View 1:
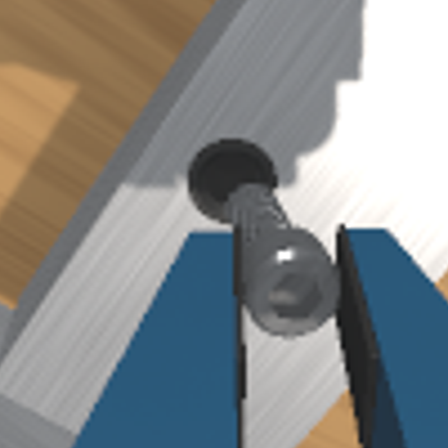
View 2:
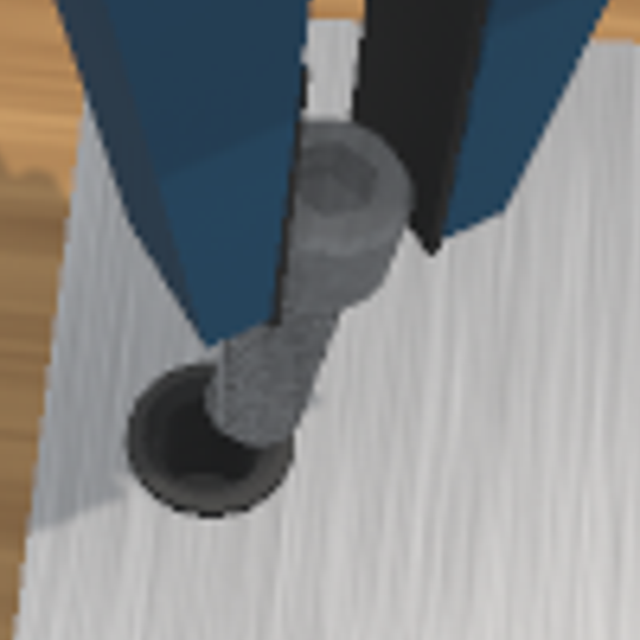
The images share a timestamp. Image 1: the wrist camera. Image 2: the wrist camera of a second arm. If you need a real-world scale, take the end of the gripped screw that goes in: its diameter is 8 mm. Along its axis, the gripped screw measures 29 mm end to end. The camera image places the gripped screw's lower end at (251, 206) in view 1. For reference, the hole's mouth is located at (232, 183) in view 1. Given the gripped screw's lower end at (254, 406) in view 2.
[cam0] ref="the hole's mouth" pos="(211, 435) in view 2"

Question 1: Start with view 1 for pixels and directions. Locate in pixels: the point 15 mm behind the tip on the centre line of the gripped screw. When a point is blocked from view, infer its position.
(272, 248)
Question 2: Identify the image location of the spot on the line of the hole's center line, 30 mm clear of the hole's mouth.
(234, 276)
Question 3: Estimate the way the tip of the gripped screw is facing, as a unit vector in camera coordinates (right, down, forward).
[-0.16, -0.31, 0.94]
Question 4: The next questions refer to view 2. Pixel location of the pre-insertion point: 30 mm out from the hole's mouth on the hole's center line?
(230, 240)
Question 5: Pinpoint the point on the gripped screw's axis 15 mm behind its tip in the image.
(292, 295)
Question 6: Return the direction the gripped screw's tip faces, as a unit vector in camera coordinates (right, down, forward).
[-0.08, 0.46, 0.88]
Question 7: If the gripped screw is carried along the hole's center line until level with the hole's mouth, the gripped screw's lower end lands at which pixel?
(250, 436)
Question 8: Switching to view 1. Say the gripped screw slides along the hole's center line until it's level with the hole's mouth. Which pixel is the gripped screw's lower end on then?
(250, 193)
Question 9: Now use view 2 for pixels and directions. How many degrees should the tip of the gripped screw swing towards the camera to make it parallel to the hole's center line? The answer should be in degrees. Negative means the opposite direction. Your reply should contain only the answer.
-6
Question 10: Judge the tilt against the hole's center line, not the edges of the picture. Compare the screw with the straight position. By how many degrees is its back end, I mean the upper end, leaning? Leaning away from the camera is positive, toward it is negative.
+6°
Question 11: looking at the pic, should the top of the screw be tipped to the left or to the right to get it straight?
left
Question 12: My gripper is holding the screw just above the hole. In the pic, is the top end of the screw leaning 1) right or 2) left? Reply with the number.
1
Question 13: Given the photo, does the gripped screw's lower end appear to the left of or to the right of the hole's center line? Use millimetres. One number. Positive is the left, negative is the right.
-3.2
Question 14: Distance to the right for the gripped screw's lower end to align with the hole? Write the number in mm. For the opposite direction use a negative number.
-3.2
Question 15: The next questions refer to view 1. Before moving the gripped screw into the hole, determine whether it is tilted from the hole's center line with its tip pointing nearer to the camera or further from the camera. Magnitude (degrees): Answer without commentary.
1 degree further
